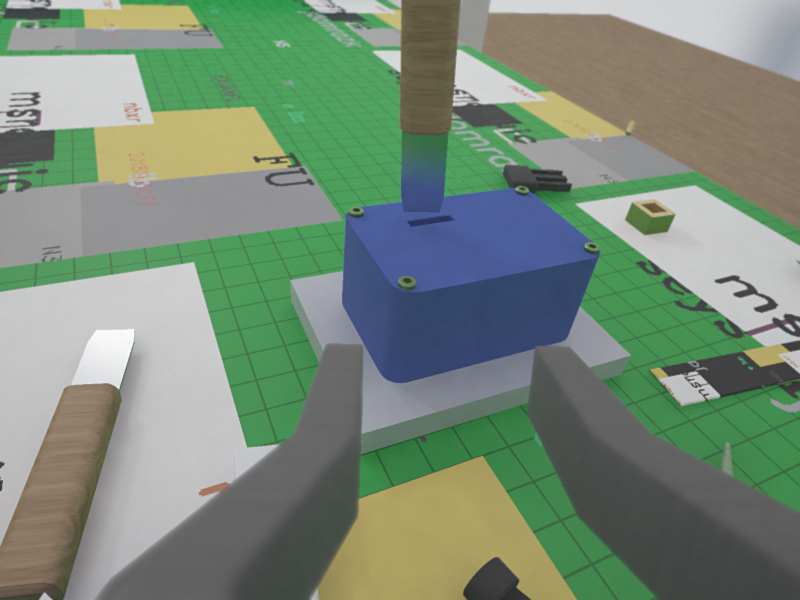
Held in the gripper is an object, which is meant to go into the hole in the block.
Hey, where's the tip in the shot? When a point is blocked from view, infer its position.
(421,211)
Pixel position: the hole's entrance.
(431,220)
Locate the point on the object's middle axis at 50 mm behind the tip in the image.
(426,96)
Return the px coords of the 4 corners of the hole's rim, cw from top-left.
(406,220), (450,214), (455,219), (411,226)
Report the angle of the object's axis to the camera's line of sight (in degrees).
60 degrees
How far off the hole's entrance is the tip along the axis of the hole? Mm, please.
4.1 mm
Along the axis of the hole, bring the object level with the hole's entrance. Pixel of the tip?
(420,219)
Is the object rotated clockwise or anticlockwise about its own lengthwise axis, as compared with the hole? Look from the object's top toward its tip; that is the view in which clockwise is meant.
clockwise
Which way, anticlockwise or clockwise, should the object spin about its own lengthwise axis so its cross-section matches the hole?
anticlockwise
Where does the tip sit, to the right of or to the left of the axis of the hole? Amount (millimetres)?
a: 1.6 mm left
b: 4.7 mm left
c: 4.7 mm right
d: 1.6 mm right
b
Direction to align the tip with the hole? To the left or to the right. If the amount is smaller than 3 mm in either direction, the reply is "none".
right
